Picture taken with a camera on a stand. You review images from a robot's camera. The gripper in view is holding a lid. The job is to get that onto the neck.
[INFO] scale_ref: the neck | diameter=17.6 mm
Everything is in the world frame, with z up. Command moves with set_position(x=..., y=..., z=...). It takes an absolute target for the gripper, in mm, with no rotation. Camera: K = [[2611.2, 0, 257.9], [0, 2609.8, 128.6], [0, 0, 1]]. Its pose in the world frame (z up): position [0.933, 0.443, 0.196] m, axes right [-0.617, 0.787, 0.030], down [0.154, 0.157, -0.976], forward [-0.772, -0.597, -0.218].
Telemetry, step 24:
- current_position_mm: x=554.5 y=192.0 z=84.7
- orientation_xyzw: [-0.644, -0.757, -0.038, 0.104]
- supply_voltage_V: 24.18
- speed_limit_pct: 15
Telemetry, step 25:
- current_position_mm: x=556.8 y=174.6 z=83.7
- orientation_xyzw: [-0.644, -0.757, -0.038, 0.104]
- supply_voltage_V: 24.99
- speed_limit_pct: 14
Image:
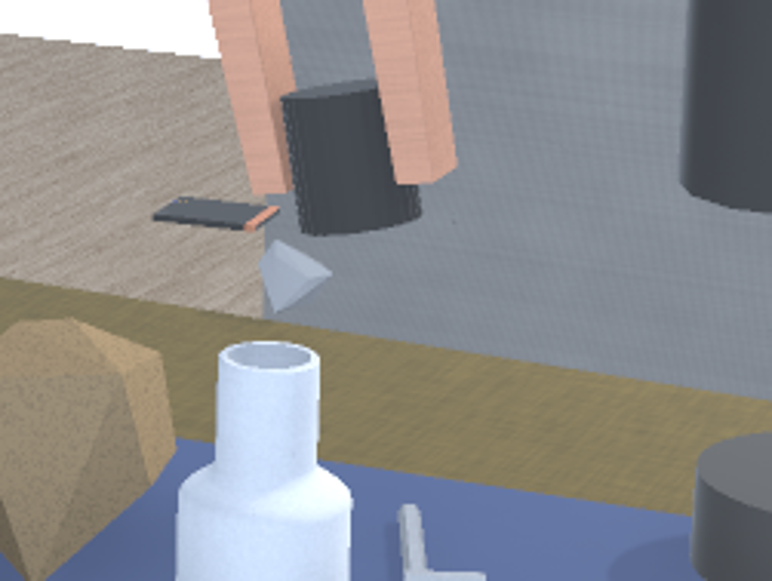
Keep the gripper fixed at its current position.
set_position(x=556.8, y=174.6, z=83.7)
